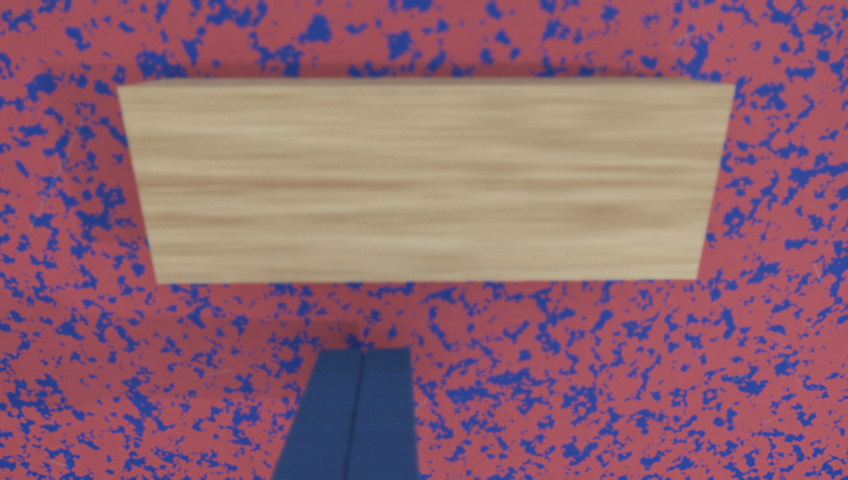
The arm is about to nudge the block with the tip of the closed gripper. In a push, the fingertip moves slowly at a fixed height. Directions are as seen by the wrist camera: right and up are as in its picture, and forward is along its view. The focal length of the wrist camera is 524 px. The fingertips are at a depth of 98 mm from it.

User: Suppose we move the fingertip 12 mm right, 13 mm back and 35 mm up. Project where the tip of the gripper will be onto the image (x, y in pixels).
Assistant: (430, 192)

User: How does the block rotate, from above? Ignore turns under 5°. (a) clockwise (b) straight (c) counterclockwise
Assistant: b
